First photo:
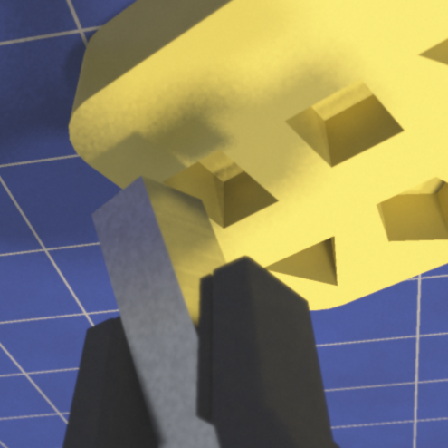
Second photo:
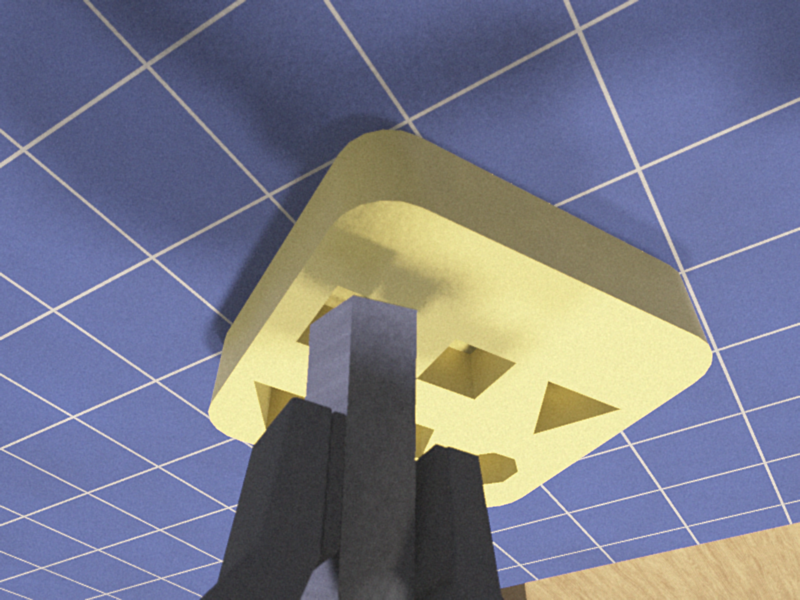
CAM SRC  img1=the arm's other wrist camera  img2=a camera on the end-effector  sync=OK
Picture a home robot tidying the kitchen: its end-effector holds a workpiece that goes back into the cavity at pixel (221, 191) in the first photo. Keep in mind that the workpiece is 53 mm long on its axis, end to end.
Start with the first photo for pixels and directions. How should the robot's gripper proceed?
Swing the workpiece's back end 20° to the left and 8° toward the viewer, pivoting on its tip. Move the workpiece 14.5 mm to the right and 8.5 mm away from the viewer. Then slide it straight in.
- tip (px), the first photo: x=147, y=205
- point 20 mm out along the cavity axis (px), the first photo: x=221, y=271
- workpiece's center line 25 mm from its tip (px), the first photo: x=189, y=325
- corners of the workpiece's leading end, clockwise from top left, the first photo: x=90, y=212, x=140, y=173, x=200, y=198, x=154, y=232
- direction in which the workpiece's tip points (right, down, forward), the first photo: [-0.34, -0.78, 0.53]
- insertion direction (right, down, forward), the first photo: [-0.01, -0.73, 0.69]
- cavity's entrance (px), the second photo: x=348, y=327
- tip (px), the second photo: x=362, y=316
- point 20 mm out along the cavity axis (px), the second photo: x=343, y=405
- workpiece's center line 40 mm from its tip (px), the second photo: x=352, y=548
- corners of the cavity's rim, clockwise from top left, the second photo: x=337, y=285, x=403, y=311, x=357, y=363, x=295, y=341
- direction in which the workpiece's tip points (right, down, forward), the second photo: [0.02, -0.93, 0.37]
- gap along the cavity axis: 11.6 mm
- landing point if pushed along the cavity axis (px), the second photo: x=364, y=271
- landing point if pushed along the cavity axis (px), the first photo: x=152, y=160
